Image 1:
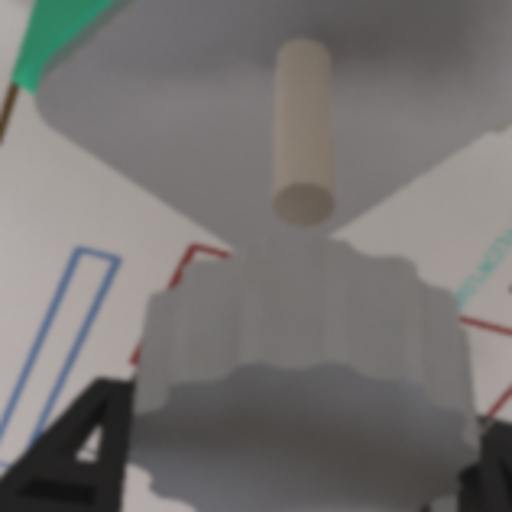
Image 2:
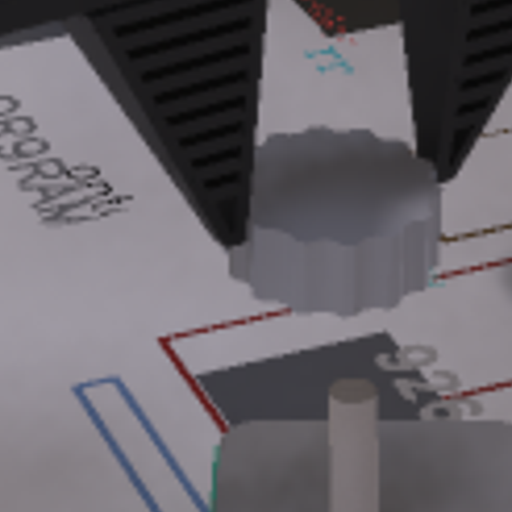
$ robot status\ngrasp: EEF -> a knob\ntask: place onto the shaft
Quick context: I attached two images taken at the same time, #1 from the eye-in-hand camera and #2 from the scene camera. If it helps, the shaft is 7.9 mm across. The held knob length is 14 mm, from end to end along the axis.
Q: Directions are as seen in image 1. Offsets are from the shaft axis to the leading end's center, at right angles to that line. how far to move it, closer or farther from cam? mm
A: farther, 4 mm
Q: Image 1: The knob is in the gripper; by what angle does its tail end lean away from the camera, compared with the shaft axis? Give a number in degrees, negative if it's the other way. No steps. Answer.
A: 5
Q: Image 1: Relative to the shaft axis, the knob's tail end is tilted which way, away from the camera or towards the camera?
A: away
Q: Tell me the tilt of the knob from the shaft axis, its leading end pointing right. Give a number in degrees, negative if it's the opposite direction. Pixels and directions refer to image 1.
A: 1
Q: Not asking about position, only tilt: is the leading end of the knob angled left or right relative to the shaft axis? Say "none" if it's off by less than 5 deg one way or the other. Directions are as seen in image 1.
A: none
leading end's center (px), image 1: (304, 337)
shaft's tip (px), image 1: (303, 205)
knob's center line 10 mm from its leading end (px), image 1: (302, 422)
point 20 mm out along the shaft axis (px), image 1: (304, 332)
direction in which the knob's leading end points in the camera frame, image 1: [0.02, -0.68, 0.73]
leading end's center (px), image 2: (330, 255)
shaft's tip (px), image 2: (352, 390)
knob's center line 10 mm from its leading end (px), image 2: (332, 203)
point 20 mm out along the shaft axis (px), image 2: (350, 286)
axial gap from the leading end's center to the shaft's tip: 24 mm
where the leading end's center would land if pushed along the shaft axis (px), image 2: (333, 380)
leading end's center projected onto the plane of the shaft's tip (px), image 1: (303, 180)
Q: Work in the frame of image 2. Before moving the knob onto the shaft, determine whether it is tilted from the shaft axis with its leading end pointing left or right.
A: left
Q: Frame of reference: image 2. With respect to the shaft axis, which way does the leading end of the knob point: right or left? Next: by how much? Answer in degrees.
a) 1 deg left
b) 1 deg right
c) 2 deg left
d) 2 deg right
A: c
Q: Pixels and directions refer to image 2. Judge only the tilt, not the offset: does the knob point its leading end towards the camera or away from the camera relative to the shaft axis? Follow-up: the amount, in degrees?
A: 4 deg away
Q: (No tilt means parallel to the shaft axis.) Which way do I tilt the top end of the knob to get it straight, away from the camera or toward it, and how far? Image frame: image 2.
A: Away from the camera, 4 degrees
